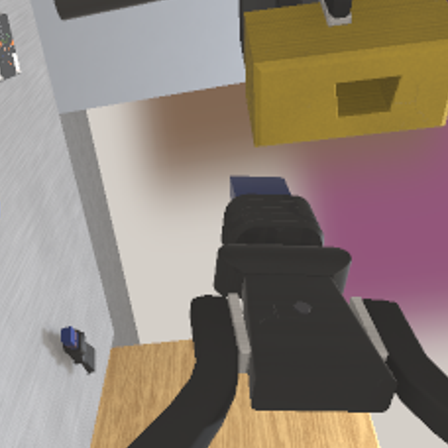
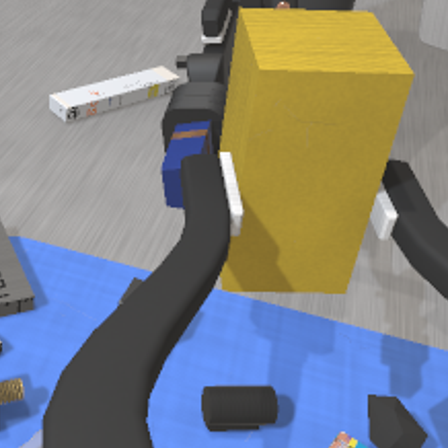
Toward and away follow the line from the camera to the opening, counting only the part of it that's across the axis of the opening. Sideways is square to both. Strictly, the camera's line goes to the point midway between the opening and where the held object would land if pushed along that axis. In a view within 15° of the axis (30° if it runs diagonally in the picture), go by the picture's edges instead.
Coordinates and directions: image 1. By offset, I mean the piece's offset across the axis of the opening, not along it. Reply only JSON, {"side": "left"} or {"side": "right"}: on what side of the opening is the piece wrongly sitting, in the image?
{"side": "left"}
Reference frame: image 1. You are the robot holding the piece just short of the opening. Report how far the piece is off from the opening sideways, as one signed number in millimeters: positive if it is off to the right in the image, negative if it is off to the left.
-31.1 mm
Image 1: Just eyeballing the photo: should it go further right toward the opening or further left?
It should go further right.
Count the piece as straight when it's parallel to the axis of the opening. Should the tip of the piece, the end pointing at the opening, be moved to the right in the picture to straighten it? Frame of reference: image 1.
Yes
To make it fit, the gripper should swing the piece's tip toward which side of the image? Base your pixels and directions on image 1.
Right
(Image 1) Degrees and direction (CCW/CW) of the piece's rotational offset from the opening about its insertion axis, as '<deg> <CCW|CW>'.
10 CW
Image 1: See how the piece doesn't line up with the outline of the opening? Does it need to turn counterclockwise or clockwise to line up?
counterclockwise
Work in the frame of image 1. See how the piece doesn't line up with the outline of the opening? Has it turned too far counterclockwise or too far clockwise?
clockwise
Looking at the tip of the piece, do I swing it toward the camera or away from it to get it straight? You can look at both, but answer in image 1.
Toward
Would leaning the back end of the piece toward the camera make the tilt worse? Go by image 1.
Yes
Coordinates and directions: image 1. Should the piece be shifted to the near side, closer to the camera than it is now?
Yes
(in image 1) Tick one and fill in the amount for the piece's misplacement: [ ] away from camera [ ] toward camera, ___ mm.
Away from camera, 10.7 mm
